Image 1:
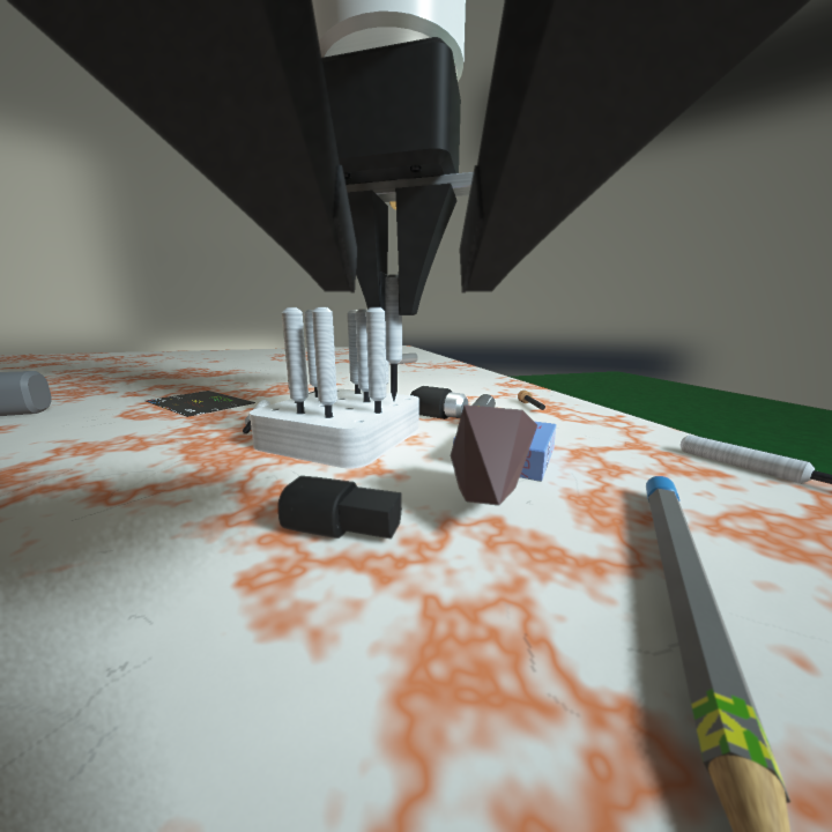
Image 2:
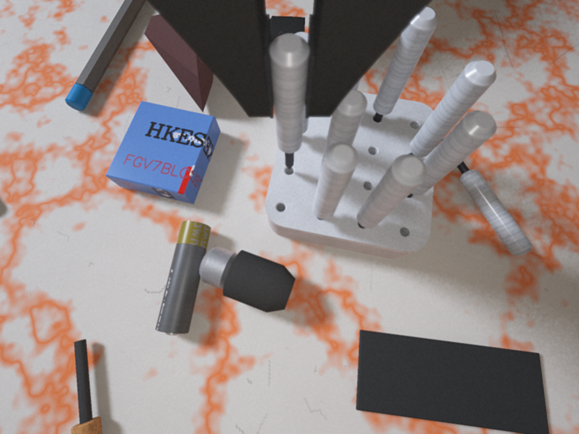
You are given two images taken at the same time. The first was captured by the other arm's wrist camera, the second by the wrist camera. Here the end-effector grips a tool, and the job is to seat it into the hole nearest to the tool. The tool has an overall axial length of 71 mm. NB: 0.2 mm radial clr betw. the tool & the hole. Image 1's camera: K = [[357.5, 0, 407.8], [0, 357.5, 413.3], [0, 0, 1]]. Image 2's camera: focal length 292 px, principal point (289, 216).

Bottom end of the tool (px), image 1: (394, 401)
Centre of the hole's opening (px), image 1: (394, 404)
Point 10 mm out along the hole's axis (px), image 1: (393, 388)
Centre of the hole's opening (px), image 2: (289, 170)
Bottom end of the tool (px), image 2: (289, 168)
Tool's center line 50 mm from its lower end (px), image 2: (289, 101)
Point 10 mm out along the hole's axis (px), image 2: (289, 160)
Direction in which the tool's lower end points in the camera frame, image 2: [0.00, 0.26, 0.97]
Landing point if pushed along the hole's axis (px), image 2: (289, 170)
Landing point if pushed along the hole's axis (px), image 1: (394, 404)
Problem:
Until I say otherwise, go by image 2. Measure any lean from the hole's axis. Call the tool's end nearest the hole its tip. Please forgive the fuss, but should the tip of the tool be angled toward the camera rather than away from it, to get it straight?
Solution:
Yes
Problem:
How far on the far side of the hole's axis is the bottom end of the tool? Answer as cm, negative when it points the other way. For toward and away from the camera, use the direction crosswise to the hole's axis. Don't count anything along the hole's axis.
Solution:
0.0
